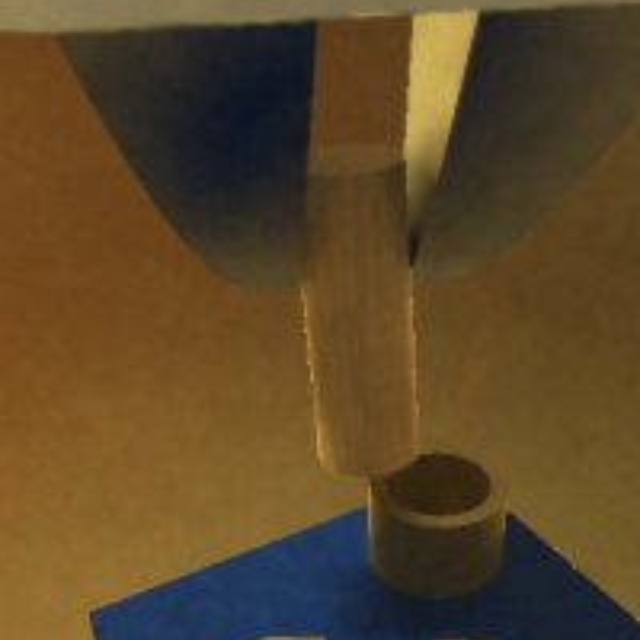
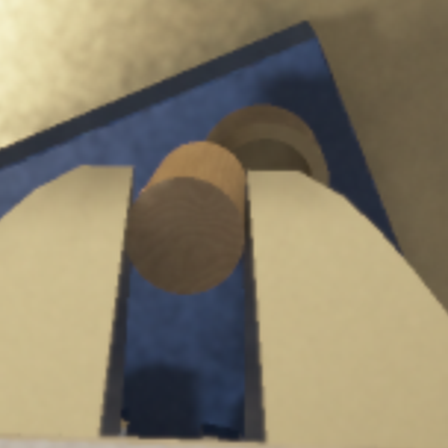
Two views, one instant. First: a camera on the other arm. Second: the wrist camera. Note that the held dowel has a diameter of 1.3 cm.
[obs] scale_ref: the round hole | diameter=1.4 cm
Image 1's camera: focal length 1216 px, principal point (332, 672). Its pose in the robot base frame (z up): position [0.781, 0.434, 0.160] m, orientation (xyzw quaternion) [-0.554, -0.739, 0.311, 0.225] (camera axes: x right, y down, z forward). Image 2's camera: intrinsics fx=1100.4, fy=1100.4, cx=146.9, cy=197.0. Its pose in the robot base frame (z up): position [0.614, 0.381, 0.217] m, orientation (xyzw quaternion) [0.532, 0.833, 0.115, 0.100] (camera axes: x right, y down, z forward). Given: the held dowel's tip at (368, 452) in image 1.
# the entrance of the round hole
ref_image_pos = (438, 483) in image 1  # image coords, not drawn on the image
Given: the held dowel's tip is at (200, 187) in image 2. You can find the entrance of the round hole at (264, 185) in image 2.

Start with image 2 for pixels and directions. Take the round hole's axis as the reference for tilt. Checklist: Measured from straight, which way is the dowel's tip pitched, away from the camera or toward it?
The tip is pitched 9° away from the camera.
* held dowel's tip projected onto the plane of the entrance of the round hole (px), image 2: (200, 177)
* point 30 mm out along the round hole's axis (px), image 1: (451, 270)
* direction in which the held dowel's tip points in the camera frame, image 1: [0.08, 0.80, 0.60]
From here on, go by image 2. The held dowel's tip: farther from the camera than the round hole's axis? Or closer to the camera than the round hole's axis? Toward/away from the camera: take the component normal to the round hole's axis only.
closer
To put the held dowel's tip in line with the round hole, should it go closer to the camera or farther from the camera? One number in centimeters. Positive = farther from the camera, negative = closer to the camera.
0.22
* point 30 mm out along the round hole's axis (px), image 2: (279, 258)
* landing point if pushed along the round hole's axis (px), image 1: (368, 485)
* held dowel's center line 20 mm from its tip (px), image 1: (357, 301)
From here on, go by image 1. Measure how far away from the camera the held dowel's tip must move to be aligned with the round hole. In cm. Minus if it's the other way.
0.08
